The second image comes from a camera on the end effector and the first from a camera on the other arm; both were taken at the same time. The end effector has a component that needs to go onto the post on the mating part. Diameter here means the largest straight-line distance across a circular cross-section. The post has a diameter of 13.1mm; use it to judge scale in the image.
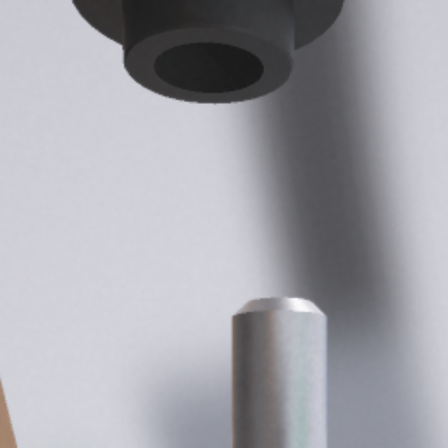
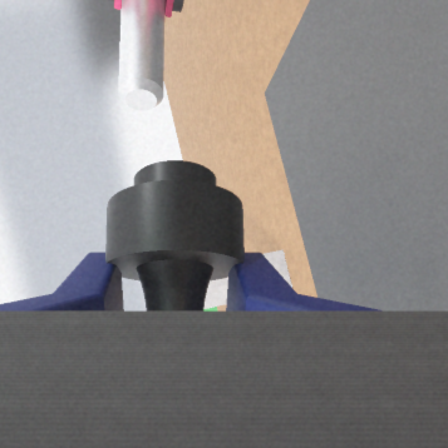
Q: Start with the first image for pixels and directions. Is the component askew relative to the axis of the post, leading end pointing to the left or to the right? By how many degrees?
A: 0°
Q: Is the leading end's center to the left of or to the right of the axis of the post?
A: left
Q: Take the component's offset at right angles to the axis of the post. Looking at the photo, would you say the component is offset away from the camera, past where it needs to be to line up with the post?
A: No
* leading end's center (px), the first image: (209, 69)
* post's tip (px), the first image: (279, 303)
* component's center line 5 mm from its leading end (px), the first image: (208, 28)
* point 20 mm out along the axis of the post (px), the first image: (279, 154)
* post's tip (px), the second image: (141, 100)
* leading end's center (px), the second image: (175, 181)
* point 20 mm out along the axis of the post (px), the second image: (139, 164)
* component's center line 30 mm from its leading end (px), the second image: (175, 294)
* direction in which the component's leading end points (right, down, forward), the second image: [0.00, -0.99, 0.17]
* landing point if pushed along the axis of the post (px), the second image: (175, 85)
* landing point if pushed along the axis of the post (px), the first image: (210, 293)
